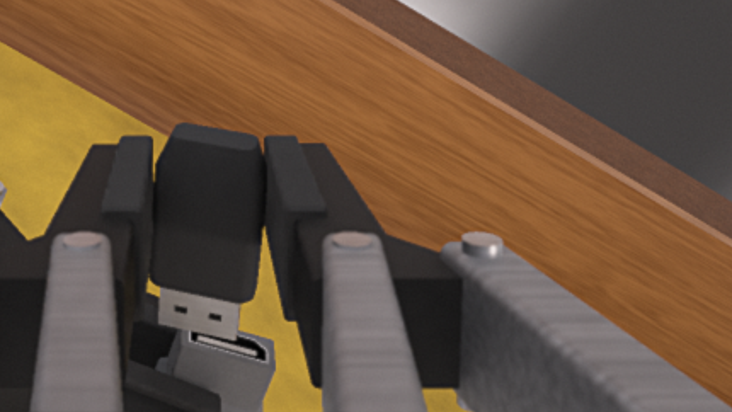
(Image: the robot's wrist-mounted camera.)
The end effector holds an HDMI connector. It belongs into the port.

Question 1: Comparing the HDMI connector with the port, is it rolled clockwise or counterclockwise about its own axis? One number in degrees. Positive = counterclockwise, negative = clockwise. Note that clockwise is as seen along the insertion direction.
-12
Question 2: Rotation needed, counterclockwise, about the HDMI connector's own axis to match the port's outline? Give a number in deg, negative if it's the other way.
12
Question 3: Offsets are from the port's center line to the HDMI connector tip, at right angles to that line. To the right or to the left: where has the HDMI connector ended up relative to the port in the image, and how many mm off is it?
To the left, 6.0 mm
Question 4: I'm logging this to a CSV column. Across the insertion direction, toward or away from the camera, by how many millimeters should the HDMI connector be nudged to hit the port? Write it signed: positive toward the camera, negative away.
-7.0
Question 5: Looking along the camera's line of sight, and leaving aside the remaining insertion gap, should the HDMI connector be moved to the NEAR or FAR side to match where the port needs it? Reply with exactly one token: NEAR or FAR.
FAR
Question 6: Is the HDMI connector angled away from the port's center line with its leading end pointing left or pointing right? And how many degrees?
13 degrees right
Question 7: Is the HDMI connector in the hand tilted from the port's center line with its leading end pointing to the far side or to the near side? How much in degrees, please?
4 degrees to the far side
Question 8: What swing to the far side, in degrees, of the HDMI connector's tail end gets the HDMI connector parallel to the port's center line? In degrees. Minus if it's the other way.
4
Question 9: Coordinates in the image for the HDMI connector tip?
(199, 325)
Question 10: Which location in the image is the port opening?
(228, 342)
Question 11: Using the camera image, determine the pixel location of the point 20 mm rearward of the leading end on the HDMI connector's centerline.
(207, 229)
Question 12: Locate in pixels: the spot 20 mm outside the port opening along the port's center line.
(262, 254)
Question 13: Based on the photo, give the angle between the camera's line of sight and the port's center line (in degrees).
54
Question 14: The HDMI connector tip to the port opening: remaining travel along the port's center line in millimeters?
5.9 mm
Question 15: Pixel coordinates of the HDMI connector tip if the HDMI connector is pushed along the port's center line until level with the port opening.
(189, 351)
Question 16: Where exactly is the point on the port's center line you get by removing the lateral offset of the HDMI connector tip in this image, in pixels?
(238, 317)
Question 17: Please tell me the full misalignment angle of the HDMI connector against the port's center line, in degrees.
13
